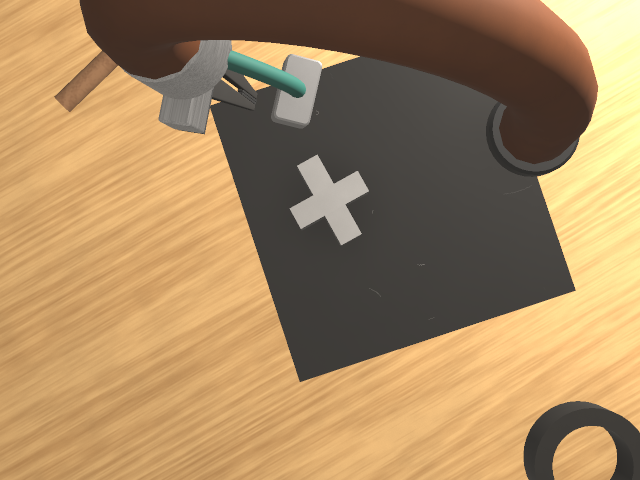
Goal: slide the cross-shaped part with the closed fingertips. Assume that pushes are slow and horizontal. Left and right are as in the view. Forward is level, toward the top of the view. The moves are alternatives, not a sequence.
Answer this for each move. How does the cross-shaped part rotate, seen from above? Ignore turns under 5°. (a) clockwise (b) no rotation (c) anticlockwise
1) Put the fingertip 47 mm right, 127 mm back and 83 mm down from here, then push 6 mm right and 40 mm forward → a
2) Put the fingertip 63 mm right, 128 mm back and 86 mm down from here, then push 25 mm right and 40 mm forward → c
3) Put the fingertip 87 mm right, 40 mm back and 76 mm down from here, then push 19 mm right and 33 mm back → a
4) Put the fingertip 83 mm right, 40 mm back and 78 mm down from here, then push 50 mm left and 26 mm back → c
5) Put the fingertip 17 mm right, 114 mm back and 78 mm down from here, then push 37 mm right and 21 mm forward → b
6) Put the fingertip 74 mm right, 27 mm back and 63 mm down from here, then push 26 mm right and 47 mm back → a
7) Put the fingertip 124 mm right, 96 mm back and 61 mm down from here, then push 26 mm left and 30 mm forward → c
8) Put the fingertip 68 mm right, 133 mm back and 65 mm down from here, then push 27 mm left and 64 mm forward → a
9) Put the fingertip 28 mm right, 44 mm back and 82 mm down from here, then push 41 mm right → a
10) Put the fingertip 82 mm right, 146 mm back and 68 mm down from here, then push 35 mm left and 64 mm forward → a
